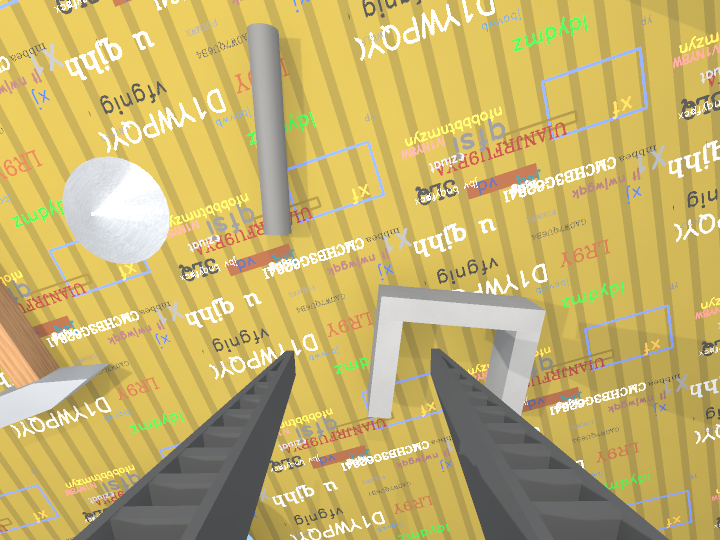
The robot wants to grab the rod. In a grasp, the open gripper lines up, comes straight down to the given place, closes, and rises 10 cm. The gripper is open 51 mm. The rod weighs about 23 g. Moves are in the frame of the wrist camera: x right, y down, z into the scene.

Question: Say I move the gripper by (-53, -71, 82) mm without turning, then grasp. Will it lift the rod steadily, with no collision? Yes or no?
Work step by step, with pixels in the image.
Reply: Open fingertips: (236, 212) and (317, 211)
Their height above the table: 8 mm
Way in: clear.
The fingers overlap it by 9 mm from their tips.
Width at the pads: 16 mm
Once gripped, the pads press on it head-on.
Weight: about 23 g
Center of mass: (270, 139), 43 mm horizontally from the middle of where it's gripped
The pads can hold that.
Answer: Yes

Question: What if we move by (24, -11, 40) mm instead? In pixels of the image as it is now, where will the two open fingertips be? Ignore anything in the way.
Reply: (358, 318) and (460, 316)

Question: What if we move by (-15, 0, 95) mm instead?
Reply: (301, 322) and (377, 321)

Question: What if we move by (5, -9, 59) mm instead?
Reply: (325, 315) and (416, 314)

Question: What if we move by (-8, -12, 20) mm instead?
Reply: (285, 323) and (401, 321)
